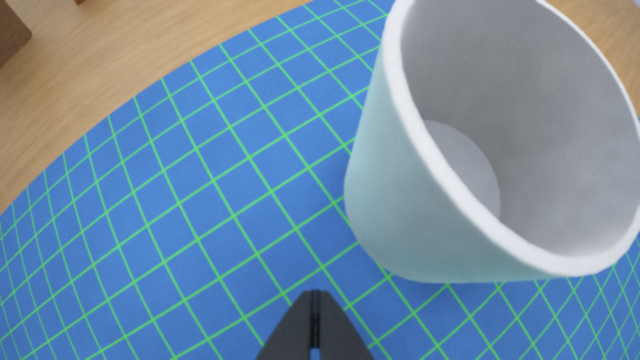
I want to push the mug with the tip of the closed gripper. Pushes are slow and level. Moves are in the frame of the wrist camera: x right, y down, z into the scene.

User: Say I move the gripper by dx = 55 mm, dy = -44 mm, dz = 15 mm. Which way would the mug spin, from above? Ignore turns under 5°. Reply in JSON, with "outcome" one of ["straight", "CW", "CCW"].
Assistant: {"outcome": "straight"}

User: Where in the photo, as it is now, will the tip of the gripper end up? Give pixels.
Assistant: [435, 198]

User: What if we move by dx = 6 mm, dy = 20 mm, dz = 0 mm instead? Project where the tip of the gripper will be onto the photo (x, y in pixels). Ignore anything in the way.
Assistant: [328, 347]

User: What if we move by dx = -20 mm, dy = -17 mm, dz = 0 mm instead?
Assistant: [265, 268]
